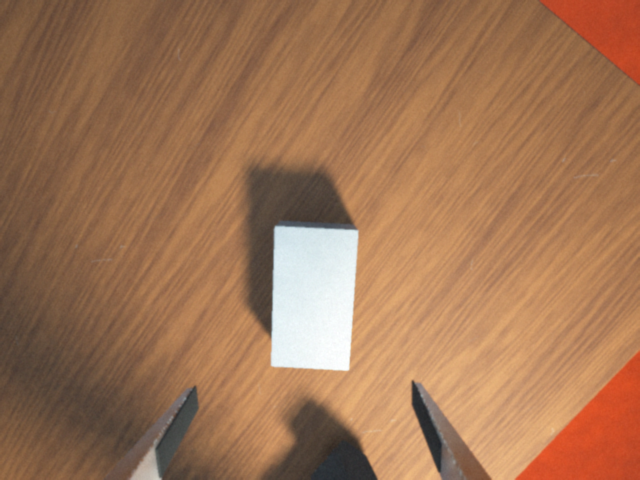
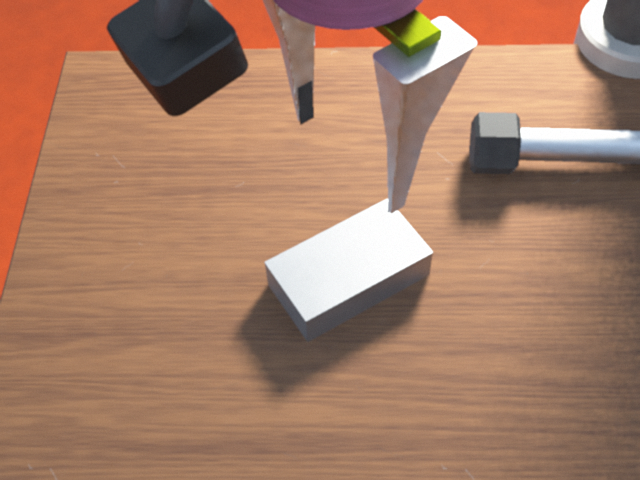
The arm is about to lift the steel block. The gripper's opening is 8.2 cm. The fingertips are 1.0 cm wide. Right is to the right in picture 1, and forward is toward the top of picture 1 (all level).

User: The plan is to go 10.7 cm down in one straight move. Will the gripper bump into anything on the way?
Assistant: No
